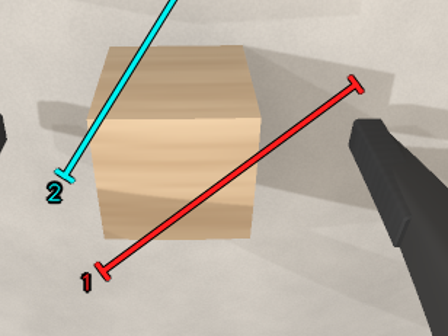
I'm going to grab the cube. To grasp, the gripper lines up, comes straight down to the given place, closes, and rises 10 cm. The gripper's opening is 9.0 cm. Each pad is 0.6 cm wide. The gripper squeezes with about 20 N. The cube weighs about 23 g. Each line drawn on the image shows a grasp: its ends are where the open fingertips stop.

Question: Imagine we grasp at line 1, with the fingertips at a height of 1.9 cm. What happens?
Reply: It slips out as the fingers close.
